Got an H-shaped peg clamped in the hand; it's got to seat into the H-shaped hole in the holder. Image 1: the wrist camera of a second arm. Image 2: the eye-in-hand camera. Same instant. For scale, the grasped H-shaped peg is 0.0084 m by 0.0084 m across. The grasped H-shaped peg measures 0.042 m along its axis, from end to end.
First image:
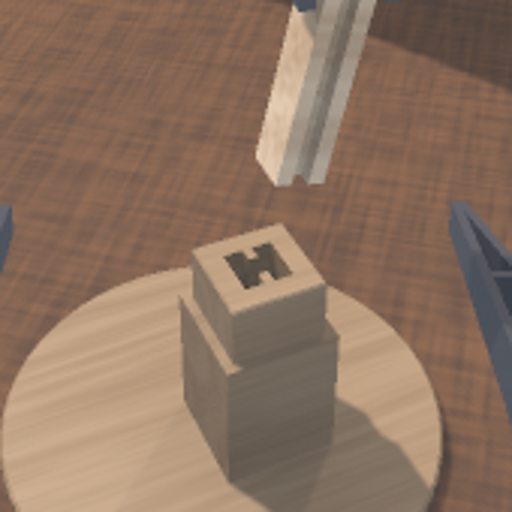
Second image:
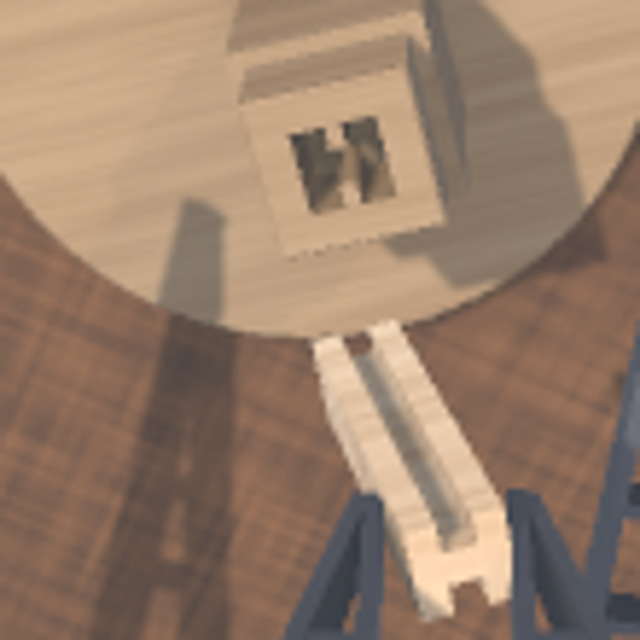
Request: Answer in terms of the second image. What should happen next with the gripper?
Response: Tilt the H-shaped peg's rear end 12 degrees left and 5 degrees away from the camera, pivoting on its tip. Twist it 3 degrees counterclockwise, as seen from its rear end. Shift the H-shaped peg 4 mm left and 10 mm toward the camera. Then push it straight in.

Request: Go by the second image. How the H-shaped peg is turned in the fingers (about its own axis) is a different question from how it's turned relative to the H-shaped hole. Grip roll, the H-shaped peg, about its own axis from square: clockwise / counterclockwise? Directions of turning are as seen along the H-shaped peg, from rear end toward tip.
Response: counterclockwise
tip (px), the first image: (288, 170)
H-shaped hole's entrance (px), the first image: (258, 265)
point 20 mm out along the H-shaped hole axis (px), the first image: (259, 177)
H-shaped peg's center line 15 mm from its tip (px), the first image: (310, 88)
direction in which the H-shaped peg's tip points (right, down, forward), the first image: [-0.20, 0.85, 0.48]
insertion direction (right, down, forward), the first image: [0.01, 0.82, 0.58]
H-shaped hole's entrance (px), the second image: (343, 166)
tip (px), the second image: (362, 369)
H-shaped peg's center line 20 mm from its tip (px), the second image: (405, 454)
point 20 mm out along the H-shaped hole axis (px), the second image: (336, 239)
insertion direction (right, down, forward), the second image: [0.00, -0.42, 0.91]
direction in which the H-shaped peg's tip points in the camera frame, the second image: [-0.22, -0.36, 0.91]
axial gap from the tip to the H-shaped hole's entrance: 29 mm
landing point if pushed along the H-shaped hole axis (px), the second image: (369, 251)
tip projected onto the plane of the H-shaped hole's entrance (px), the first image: (284, 301)
